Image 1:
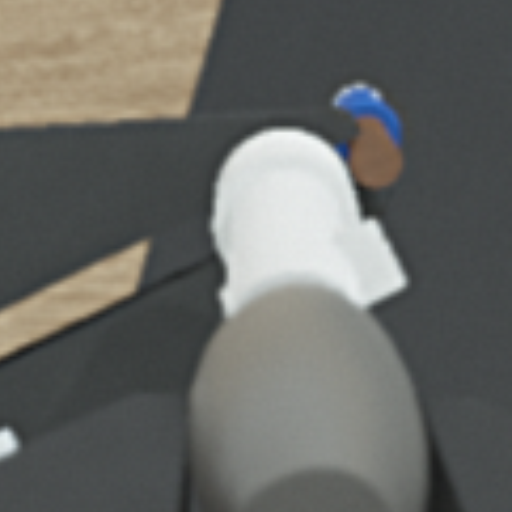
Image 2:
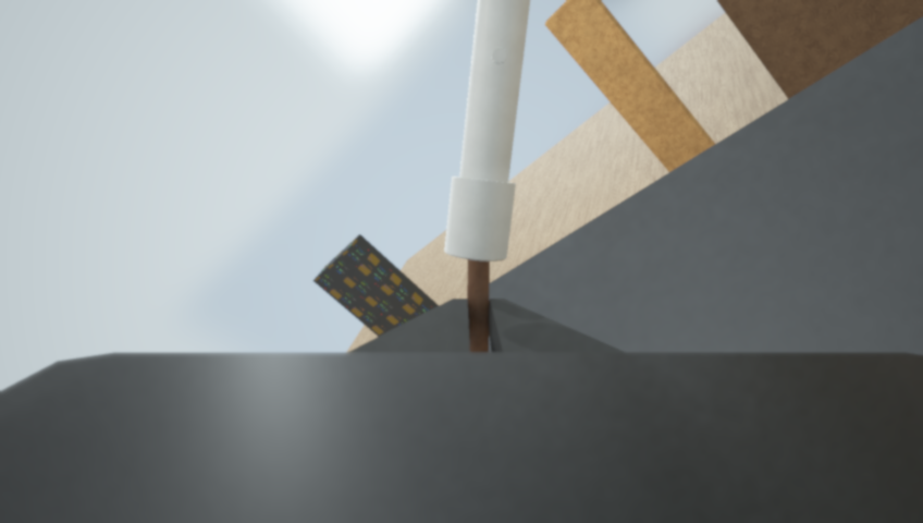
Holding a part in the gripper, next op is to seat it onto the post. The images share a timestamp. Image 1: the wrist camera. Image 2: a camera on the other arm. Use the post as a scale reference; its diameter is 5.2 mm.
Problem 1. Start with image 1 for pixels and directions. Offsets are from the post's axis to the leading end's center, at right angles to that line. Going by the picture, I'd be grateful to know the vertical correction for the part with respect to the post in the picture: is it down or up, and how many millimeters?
Up, 3.4 mm
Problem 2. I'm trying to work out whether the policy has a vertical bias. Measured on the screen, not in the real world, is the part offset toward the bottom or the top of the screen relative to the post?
Bottom
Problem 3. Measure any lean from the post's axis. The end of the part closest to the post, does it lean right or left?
It leans left.
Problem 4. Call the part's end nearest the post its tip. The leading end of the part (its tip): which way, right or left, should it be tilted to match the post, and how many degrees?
Right, 2.5°
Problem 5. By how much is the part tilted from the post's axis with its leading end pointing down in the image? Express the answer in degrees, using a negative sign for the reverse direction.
-5.5
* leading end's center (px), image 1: [283, 196]
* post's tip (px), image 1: [375, 161]
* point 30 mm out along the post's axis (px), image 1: [382, 180]
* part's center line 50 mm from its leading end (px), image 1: [294, 310]
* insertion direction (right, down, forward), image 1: [0.06, -0.10, 0.99]
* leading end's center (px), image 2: [475, 255]
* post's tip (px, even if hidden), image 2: [478, 251]
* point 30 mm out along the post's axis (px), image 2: [479, 115]
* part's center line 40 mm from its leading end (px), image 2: [498, 54]
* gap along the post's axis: 0.8 mm
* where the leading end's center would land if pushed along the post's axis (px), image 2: [475, 258]
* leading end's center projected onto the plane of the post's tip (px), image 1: [284, 195]
